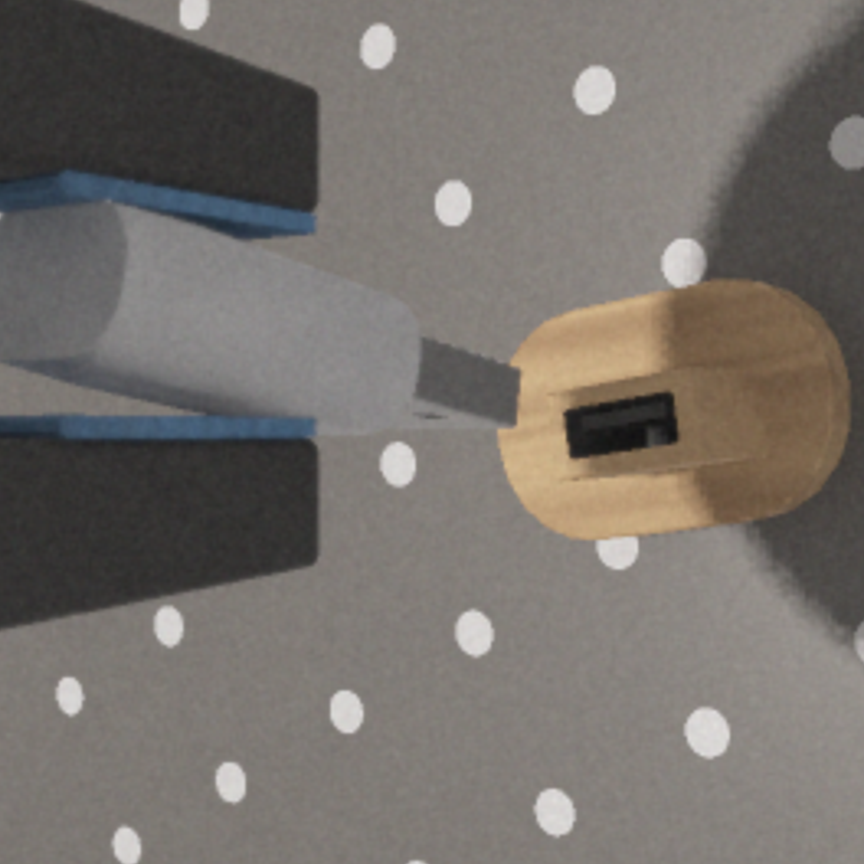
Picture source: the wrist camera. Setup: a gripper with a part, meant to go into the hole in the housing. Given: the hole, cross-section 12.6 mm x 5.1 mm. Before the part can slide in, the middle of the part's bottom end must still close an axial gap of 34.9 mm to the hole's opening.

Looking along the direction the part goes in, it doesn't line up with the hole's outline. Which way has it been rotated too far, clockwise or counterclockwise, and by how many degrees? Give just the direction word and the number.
clockwise 8

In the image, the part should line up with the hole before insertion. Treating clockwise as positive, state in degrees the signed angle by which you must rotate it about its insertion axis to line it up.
-8°

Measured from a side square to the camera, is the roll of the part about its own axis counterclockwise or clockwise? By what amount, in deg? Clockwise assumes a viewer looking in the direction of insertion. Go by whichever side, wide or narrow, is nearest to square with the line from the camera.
Counterclockwise, 13°

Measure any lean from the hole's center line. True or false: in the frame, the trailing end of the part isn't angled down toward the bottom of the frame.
True

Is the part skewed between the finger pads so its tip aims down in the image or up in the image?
Down

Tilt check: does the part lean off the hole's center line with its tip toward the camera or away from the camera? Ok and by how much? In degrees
Toward, 2°

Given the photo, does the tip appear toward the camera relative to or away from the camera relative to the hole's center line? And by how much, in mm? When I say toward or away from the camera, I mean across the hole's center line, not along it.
Toward, 6.8 mm

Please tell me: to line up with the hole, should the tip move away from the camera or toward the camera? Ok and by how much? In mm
Away, 6.8 mm

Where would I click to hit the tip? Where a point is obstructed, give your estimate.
[455, 399]

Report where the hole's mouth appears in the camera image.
[620, 426]

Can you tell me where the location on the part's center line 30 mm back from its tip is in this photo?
[124, 303]

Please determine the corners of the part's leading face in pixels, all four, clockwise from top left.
[397, 371], [524, 368], [518, 429], [390, 429]

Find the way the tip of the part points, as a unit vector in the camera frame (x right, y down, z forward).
[0.51, 0.16, 0.84]

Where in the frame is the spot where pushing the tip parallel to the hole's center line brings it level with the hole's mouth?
[681, 399]
